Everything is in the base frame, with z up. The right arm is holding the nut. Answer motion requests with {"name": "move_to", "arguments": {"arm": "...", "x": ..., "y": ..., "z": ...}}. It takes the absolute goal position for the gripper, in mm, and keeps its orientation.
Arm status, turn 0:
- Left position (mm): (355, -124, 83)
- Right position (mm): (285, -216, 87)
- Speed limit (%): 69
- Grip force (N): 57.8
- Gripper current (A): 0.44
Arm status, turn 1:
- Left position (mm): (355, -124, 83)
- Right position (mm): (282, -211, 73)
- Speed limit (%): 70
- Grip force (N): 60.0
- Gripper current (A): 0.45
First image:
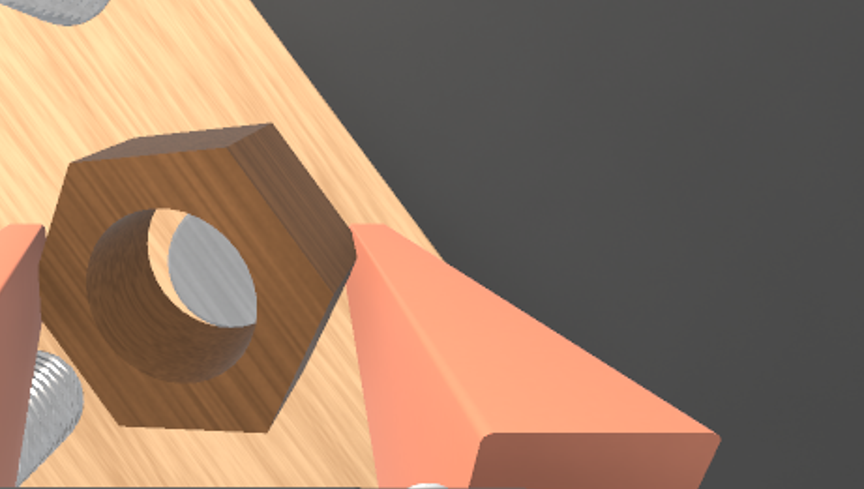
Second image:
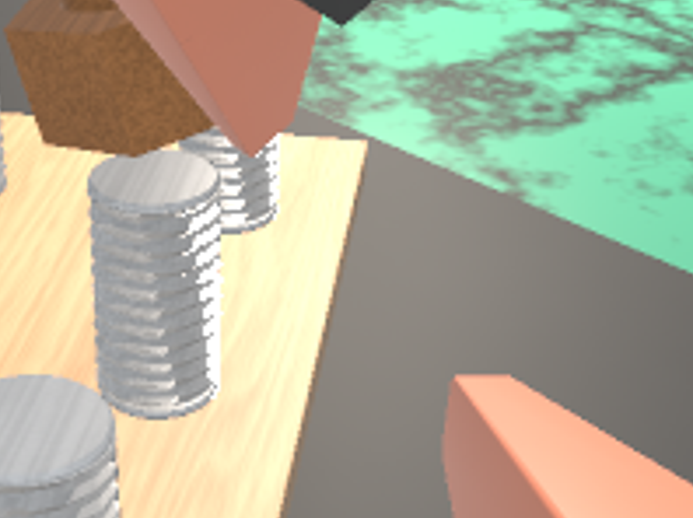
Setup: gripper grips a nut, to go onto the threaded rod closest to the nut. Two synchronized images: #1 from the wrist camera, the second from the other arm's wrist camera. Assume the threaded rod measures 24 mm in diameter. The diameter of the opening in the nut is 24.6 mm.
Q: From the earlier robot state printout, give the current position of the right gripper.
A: (282, -211, 73)
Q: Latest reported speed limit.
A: 70%
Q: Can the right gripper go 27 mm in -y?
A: {"name": "move_to", "arguments": {"arm": "right", "x": 282, "y": -238, "z": 73}}
